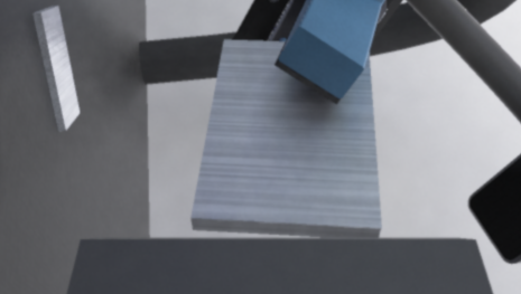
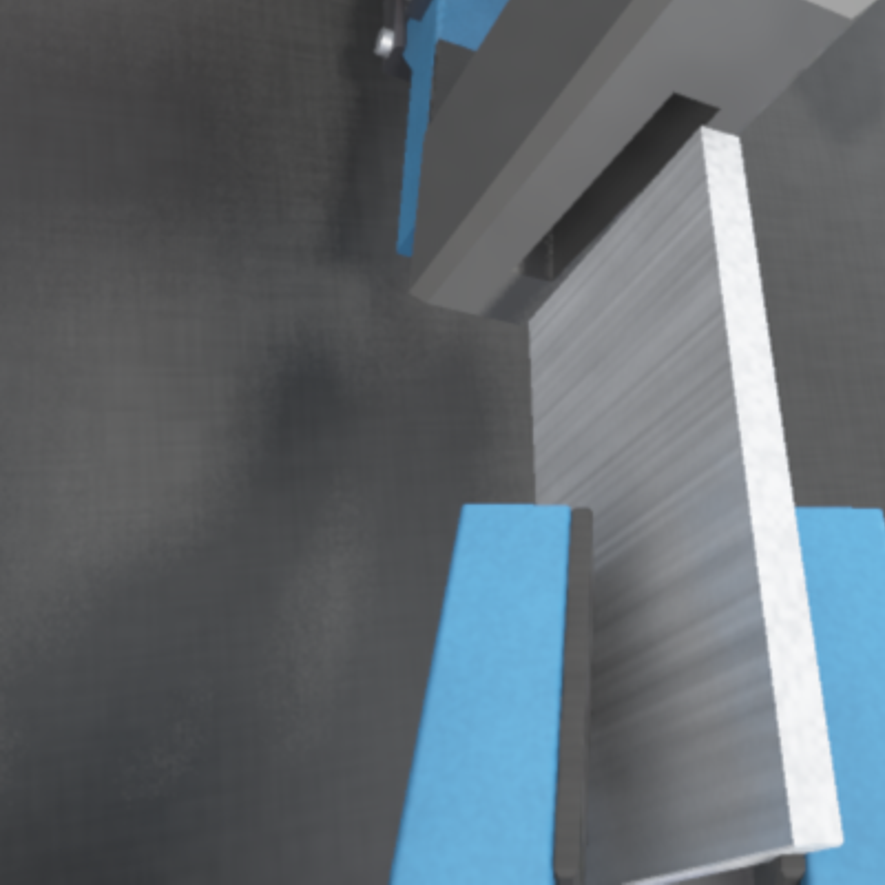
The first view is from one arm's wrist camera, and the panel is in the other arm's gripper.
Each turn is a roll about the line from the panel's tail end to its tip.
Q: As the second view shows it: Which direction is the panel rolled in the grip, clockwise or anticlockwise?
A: clockwise

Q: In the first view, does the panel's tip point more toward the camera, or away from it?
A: toward

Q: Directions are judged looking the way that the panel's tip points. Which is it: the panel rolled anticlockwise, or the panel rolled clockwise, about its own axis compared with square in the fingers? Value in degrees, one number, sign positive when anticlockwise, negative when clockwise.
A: -28.0

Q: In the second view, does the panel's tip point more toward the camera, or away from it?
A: away

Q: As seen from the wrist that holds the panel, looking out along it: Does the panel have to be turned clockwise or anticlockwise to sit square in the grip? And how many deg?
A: anticlockwise, 28.0 degrees
